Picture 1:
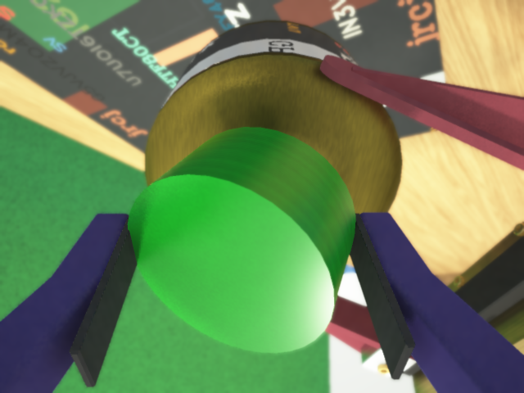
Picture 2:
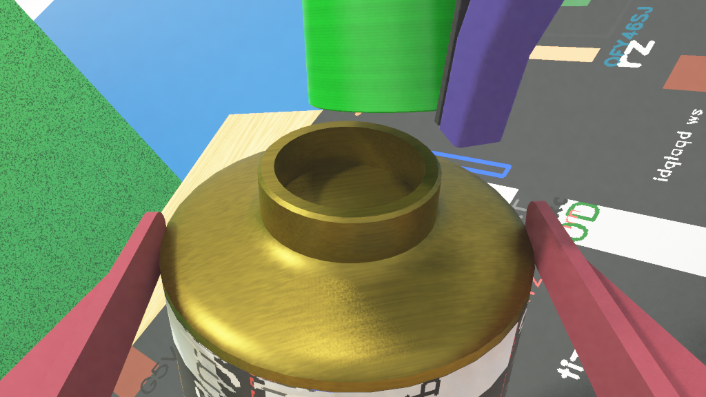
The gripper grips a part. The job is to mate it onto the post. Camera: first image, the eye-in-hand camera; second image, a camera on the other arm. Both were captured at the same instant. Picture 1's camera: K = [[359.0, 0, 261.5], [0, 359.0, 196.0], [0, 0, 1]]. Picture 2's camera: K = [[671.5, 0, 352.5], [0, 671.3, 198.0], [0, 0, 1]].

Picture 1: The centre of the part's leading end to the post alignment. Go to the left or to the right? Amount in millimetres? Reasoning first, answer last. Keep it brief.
Leading end at [264, 212], post at [271, 224]
Gap along the axis ≈ 13.0 mm
Pushed straight on, it lands at [265, 183]
Its miss has a component of 7.1 px to the left
Scale that way ≈ 3.38 px/mm
Offset = 7.1 / 3.38 = 2.1 mm
Answer: right, 2.1 mm

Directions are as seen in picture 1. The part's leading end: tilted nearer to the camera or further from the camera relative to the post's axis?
further

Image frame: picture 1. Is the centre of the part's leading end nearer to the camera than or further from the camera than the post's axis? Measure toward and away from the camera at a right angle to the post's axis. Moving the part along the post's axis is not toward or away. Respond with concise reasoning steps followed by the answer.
Picture 1: leading end at [264, 212], post at [271, 224]
Picture 2: leading end at [410, 98], post at [349, 164]
Let g be the gap along the axis, d the offset away from picture 1's camera, and s the offset to the right in picture 1
s ≈ -2.1 mm
In picture 1 it looks -3.0 mm out along the axis: 0.66 g + 0.75 d + 0.01 s = -3.0
In picture 2 it looks 15.2 mm out along the axis: 0.84 g - 0.21 d - 0.5 s = 15.2
Solving: g = 13.0 mm, d = -15.4 mm
Answer: nearer

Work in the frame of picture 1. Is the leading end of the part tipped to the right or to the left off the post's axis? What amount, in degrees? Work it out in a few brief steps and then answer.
Leading end at [264, 212]
20 mm back along its center line: [229, 263]
If it were straight, that would be at [262, 273]
The difference has a component of 33.2 px to the left
At about 4.76 px/mm, that's 33.2 / 4.76 = 7.0 mm
Its tail end leans asin(7.0 / 20) = 20° that way, so its leading end points to the right
Answer: right, 20°
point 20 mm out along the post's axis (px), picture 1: [271, 274]
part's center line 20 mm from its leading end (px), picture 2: [407, 5]
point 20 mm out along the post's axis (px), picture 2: [351, 83]
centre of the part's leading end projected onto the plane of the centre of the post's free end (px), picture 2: [406, 147]

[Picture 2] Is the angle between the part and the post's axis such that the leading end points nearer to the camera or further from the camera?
nearer

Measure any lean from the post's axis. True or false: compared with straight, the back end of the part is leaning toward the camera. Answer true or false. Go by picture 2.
false
